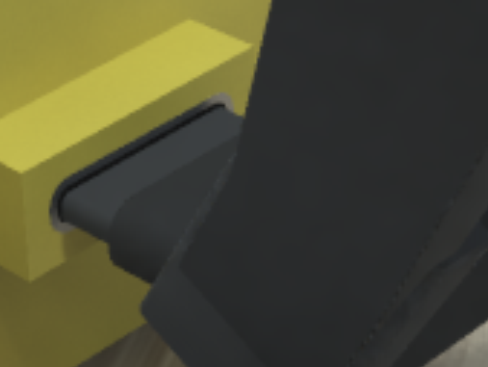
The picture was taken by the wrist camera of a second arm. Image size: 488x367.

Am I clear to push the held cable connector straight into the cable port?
Yes. It's lined up and straight, so guide it straight in.
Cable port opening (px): [144, 161]
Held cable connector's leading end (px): [144, 162]
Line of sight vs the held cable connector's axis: 53°
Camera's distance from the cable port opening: 26.2 cm

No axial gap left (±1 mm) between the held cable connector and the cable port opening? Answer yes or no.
Yes
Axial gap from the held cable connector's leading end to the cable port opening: 0.2 mm
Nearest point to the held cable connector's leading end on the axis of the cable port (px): [145, 161]
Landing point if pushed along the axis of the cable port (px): [143, 162]
